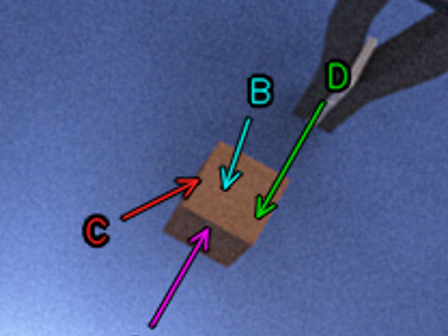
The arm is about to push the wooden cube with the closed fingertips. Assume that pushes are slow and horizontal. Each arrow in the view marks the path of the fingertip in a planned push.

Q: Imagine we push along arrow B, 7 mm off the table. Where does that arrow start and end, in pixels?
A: From [248, 119] to [225, 187]

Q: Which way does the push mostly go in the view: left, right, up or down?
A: down

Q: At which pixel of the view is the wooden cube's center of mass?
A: [223, 206]

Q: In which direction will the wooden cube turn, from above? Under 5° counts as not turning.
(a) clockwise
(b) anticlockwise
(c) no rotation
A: c
